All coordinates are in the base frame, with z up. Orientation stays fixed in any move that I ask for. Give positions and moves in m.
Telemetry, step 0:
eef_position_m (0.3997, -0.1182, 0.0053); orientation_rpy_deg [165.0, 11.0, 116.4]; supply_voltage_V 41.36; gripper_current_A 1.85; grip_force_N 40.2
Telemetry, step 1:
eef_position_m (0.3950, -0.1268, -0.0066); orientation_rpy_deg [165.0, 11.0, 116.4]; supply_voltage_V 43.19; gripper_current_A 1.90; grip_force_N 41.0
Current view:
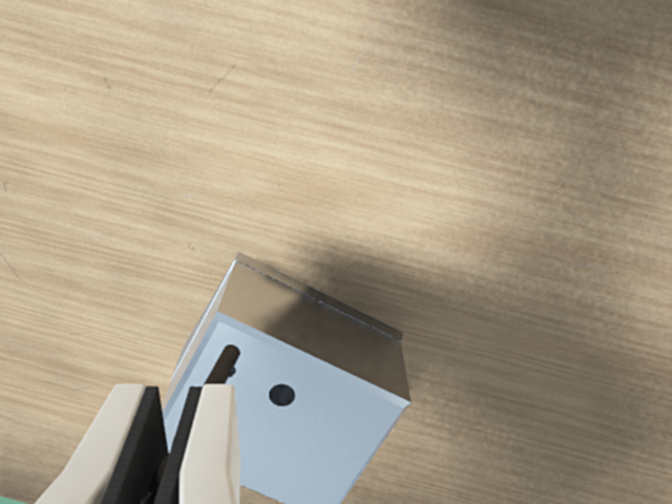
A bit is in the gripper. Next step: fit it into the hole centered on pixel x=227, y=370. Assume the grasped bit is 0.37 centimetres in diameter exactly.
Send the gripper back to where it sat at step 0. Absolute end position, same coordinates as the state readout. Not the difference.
(0.3997, -0.1182, 0.0053)
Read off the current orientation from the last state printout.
[165.0, 11.0, 116.4]
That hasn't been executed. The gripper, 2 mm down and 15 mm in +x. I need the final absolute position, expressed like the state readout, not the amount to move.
(0.4100, -0.1268, -0.0086)
